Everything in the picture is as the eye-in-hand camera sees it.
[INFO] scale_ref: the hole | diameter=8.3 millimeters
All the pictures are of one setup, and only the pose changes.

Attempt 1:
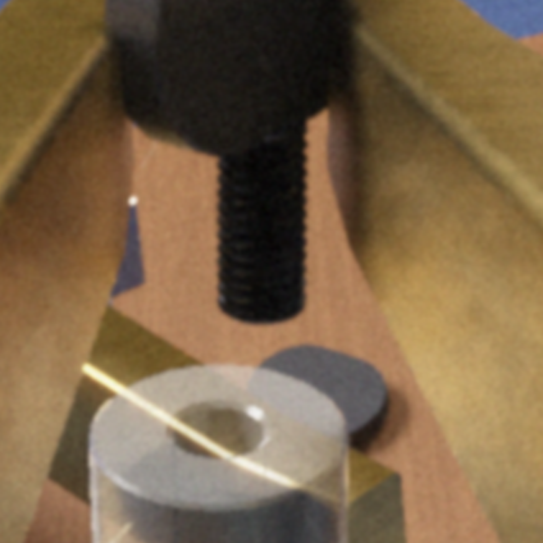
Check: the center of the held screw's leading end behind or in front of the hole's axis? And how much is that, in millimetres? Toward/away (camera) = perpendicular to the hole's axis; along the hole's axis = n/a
behind, 1.9 mm

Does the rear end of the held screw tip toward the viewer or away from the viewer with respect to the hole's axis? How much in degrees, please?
0.0 degrees

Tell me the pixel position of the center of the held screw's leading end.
(261, 305)

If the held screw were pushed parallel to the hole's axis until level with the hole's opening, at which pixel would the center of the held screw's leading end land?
(261, 416)

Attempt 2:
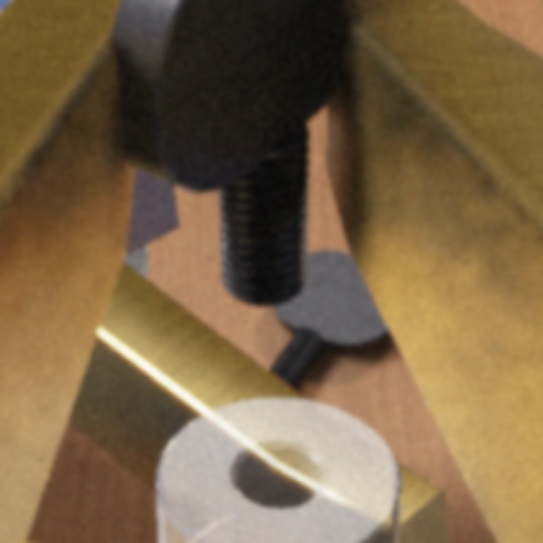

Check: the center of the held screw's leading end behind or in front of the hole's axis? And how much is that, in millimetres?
behind, 4.9 mm

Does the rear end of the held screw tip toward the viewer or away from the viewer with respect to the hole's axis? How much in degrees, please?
toward, 8.2 degrees

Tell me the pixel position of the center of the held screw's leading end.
(264, 279)

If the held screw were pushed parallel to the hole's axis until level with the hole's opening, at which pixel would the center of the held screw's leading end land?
(264, 438)

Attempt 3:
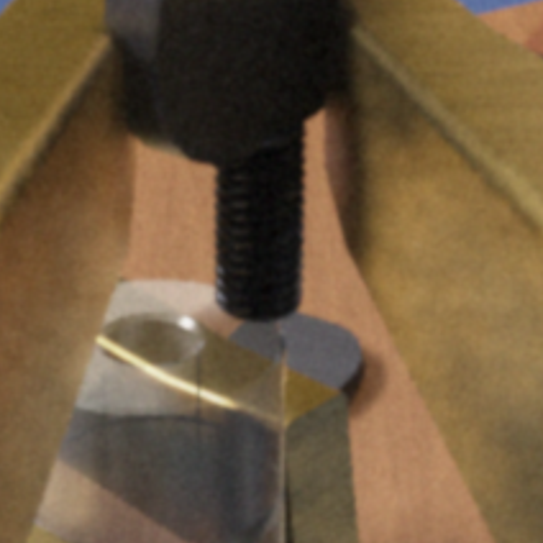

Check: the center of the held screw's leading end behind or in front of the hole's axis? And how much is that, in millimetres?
behind, 5.5 mm

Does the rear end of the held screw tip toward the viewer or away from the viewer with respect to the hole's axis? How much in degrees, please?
toward, 3.9 degrees

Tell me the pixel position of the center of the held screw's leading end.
(258, 300)

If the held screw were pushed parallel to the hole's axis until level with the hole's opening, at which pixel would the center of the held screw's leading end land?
(258, 306)

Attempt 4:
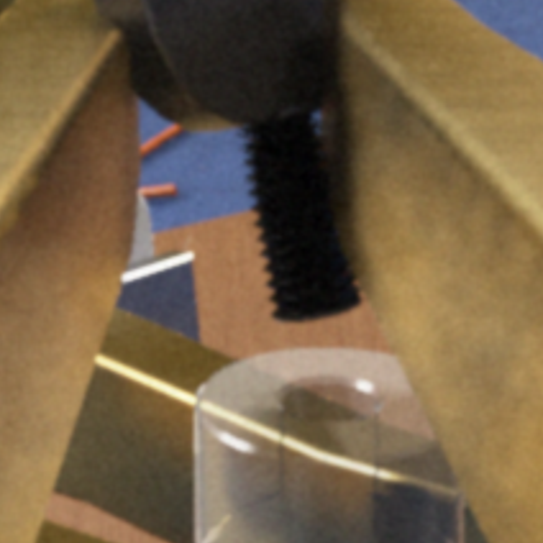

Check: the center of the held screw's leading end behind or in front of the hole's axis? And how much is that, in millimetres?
in front, 1.1 mm

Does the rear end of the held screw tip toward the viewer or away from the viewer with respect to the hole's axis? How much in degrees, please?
away, 9.4 degrees

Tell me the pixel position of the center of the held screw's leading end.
(318, 311)

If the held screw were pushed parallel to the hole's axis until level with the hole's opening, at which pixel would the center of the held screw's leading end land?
(317, 403)

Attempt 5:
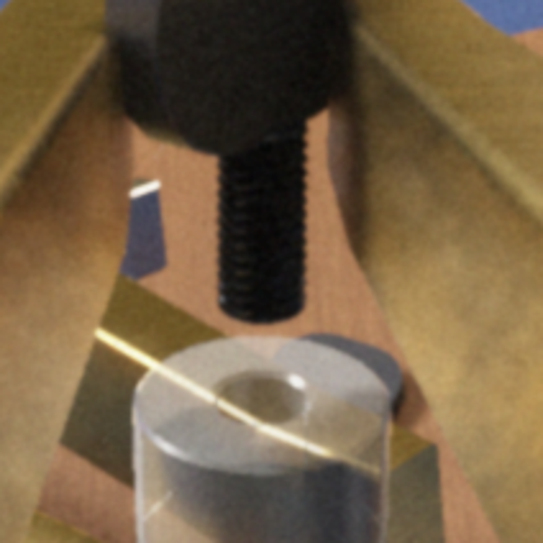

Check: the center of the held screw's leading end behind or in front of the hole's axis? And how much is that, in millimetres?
0.0 mm

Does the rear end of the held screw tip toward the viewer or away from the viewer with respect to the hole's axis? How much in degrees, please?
0.0 degrees

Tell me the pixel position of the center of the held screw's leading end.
(261, 305)

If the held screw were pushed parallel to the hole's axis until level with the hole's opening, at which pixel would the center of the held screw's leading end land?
(261, 396)

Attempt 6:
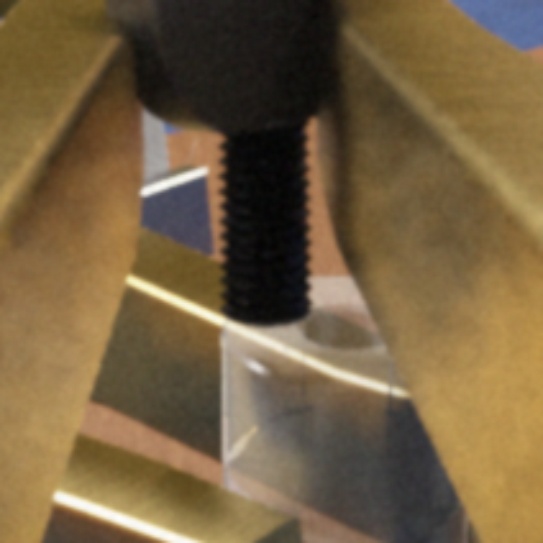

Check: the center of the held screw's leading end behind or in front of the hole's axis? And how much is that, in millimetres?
in front, 7.8 mm

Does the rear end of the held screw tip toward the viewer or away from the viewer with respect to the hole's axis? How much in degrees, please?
away, 8.3 degrees

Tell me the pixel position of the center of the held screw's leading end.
(266, 314)

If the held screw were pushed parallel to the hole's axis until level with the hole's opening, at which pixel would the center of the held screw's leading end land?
(266, 364)

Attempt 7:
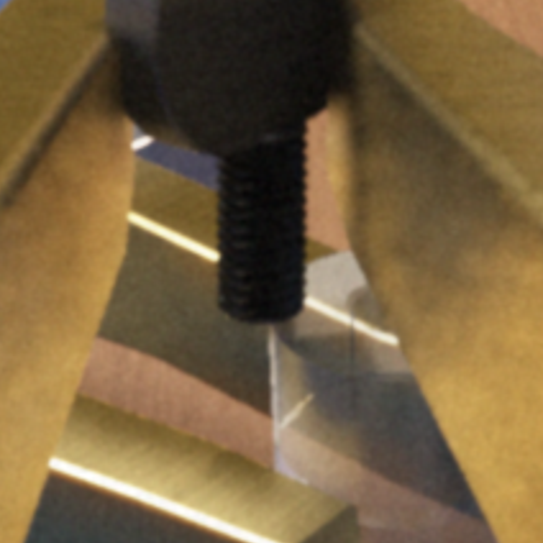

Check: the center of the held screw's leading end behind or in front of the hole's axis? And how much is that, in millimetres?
in front, 2.8 mm

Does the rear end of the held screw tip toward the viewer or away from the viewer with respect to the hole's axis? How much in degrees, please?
away, 3.5 degrees

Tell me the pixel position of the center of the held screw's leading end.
(261, 305)

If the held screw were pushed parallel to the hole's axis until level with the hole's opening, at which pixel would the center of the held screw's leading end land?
(262, 323)

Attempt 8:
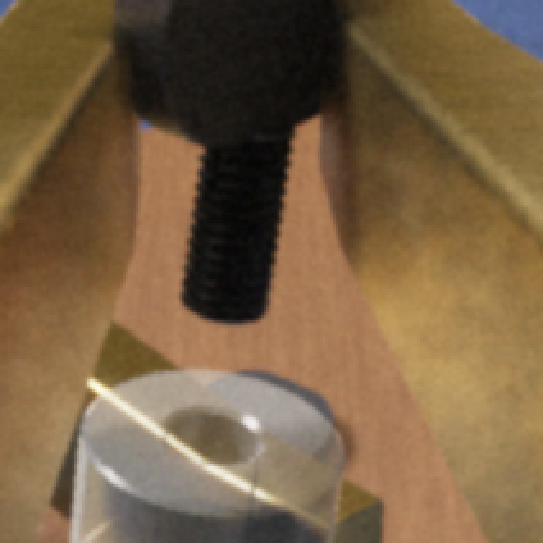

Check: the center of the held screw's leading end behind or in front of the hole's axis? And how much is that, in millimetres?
behind, 3.5 mm

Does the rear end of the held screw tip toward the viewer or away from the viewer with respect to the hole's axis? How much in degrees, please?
away, 0.5 degrees

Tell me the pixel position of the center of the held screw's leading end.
(224, 305)

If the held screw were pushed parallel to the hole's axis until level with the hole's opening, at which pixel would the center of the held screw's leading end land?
(211, 412)
